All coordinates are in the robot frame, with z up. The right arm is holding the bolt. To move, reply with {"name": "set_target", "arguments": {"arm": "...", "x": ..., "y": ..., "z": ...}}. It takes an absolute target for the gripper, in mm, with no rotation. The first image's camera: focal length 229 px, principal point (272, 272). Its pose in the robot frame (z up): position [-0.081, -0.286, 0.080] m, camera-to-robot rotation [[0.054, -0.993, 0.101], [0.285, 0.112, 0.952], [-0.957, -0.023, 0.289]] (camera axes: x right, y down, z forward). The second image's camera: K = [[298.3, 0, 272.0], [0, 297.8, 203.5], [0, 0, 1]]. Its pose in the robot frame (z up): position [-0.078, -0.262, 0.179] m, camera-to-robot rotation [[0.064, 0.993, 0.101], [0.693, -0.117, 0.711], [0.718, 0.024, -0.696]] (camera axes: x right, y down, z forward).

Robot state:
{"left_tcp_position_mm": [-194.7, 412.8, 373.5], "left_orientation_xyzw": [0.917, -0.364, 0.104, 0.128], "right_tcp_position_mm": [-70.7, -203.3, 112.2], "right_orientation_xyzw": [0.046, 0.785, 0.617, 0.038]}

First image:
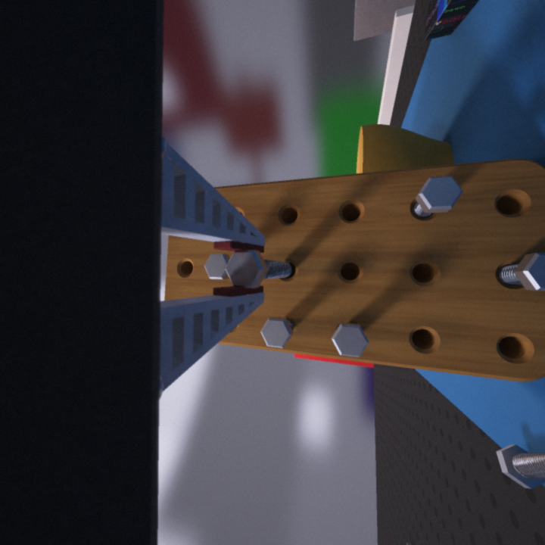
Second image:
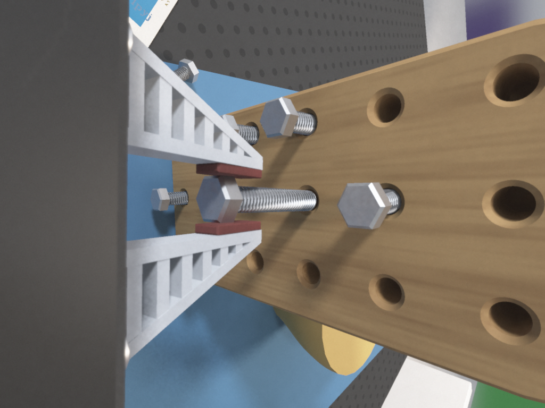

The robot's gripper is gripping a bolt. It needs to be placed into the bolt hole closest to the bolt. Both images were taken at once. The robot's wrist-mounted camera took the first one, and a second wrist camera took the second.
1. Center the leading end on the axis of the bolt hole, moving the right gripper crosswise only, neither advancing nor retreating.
{"name": "set_target", "arguments": {"arm": "right", "x": -70.8, "y": -203.3, "z": 111.1}}
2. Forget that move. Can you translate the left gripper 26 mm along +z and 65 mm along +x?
{"name": "set_target", "arguments": {"arm": "left", "x": -129.7, "y": 412.8, "z": 399.5}}
